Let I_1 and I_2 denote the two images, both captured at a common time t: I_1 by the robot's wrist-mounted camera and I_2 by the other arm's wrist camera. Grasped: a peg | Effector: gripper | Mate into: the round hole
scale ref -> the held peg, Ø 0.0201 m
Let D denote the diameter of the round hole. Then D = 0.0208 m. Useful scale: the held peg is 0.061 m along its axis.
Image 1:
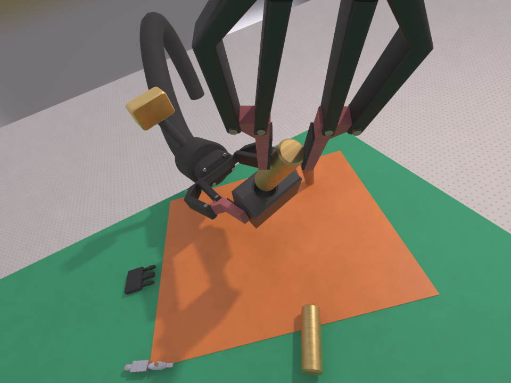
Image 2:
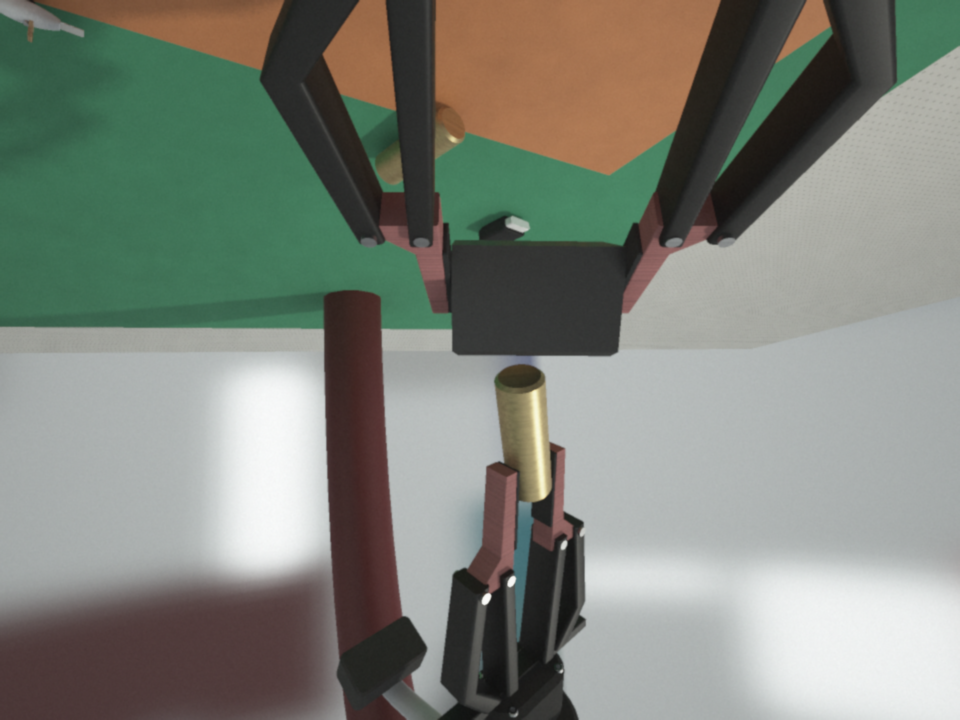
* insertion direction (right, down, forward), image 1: [0.01, 0.40, 0.92]
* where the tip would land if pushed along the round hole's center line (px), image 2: (520, 344)
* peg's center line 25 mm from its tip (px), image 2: (523, 425)
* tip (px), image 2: (519, 375)
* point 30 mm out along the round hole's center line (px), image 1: (265, 171)
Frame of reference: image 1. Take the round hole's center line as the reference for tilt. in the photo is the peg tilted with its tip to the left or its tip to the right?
left
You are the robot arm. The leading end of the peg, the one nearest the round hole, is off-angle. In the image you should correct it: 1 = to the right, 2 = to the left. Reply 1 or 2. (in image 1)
1
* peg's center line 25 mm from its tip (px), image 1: (274, 170)
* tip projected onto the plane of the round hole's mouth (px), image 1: (264, 186)
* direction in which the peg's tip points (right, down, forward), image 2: [-0.11, -0.85, -0.52]
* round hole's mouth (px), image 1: (264, 186)
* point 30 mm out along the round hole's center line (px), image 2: (518, 417)
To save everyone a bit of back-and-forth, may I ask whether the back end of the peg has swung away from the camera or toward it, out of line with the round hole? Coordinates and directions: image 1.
Toward
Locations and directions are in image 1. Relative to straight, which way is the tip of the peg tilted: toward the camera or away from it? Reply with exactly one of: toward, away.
away
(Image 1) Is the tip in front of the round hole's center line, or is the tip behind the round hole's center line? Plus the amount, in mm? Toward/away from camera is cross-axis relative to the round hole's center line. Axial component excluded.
0 mm
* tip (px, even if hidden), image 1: (265, 180)
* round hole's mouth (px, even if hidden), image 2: (520, 344)
